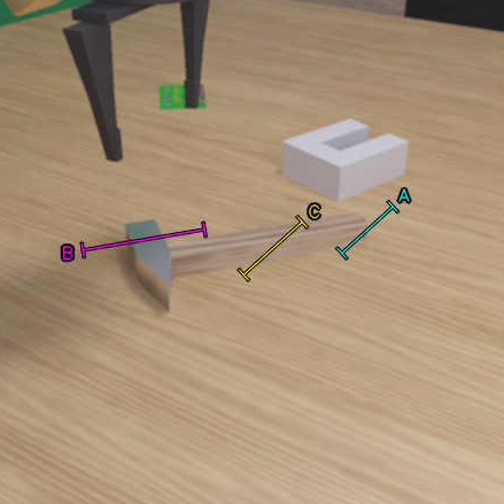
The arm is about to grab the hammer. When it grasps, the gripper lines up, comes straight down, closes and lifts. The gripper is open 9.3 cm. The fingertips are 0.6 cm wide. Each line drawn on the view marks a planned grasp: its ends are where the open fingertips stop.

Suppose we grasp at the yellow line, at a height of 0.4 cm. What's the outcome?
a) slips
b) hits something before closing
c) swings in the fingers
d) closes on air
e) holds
c
